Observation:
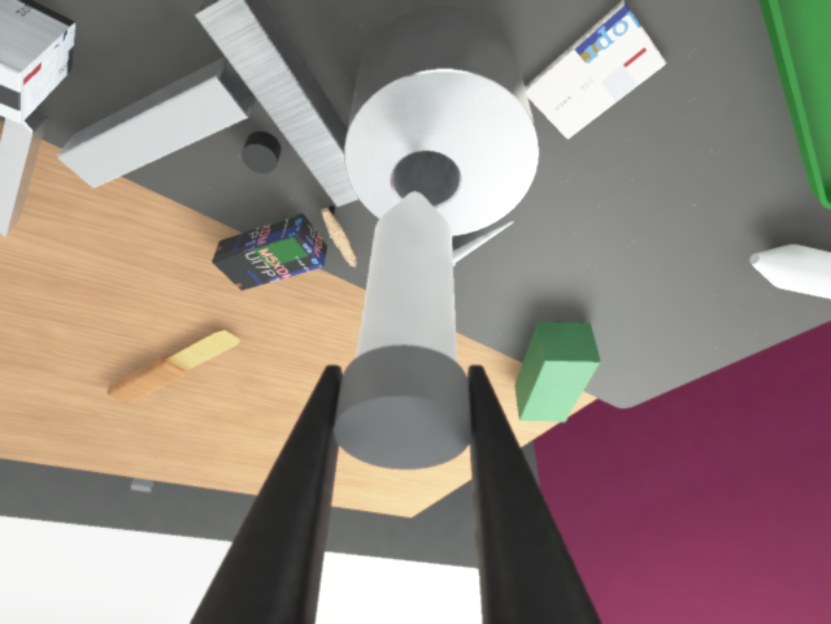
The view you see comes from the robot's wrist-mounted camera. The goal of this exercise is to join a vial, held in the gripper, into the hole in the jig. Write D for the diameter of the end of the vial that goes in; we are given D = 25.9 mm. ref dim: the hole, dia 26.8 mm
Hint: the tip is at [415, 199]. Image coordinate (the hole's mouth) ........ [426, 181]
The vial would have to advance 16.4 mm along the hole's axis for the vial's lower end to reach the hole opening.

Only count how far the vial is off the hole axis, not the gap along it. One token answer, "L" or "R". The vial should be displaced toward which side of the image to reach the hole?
R
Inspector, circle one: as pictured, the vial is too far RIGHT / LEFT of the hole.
Left
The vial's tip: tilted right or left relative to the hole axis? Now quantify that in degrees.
Right, 1°
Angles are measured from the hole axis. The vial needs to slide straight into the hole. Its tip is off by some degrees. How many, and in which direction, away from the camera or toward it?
7 degrees, away from the camera.
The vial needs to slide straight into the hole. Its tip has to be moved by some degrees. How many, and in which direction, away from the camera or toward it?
7 degrees, toward the camera.
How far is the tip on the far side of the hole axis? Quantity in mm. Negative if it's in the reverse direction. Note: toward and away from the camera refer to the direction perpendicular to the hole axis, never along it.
-4.3
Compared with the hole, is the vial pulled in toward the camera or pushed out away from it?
Pulled in
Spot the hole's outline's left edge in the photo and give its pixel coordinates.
[392, 181]
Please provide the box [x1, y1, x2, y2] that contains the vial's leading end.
[406, 191, 423, 206]
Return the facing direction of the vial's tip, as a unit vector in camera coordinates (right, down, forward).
[0.01, -0.69, 0.72]
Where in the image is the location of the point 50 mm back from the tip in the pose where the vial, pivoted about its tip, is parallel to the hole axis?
[413, 304]
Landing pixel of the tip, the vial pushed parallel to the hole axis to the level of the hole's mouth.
[415, 172]
